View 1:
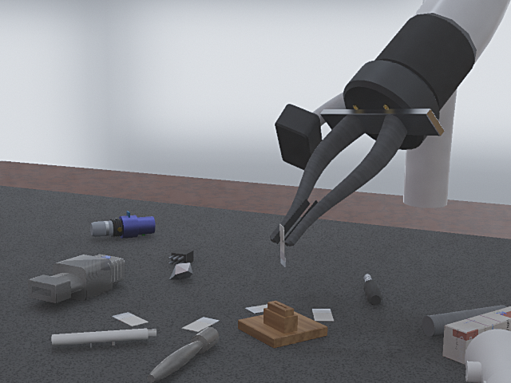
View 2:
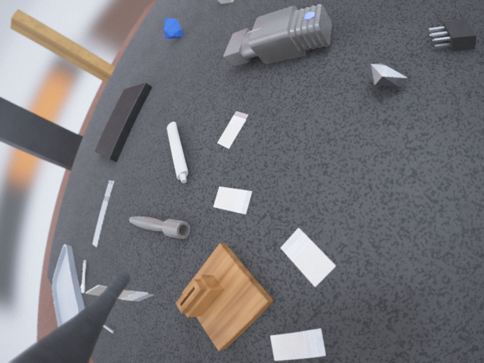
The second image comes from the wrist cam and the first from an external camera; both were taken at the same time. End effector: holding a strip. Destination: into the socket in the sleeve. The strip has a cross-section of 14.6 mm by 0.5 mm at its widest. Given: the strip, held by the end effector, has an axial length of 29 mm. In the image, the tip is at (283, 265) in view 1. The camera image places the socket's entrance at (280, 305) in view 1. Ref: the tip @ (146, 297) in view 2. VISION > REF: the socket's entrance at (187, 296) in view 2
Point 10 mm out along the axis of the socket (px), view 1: (280, 291)
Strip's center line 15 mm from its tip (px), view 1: (282, 244)
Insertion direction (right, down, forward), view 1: [-0.01, 0.99, 0.17]
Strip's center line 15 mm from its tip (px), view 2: (119, 294)
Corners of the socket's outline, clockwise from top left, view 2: (193, 286), (194, 288), (180, 306), (179, 303)
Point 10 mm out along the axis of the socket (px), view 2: (173, 296)
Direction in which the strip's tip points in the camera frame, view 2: [0.56, 0.38, 0.73]
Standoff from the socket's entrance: 29 mm
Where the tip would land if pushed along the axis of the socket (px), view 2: (190, 298)
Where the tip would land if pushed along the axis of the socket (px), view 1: (282, 304)
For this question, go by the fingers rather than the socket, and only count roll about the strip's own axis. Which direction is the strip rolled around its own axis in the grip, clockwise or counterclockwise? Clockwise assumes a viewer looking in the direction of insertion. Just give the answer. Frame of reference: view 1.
Clockwise
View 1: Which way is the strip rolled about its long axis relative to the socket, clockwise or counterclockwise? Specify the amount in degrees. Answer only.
24° clockwise
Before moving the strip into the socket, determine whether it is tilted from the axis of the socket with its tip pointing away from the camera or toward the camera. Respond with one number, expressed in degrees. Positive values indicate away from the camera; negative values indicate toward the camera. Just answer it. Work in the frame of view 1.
-2
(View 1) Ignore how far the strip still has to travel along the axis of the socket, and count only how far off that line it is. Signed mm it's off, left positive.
-1 mm
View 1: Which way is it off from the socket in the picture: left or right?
Right
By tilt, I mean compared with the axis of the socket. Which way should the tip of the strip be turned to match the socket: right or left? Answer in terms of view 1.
Left
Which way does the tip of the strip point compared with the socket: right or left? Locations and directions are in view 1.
Right
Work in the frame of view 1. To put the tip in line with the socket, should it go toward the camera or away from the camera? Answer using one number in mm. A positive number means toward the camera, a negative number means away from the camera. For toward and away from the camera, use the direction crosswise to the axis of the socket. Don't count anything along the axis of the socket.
3
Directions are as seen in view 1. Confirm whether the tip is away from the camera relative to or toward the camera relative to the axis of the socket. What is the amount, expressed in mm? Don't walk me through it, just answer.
3 mm away
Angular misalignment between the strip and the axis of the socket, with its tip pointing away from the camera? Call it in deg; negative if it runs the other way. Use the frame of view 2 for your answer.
2
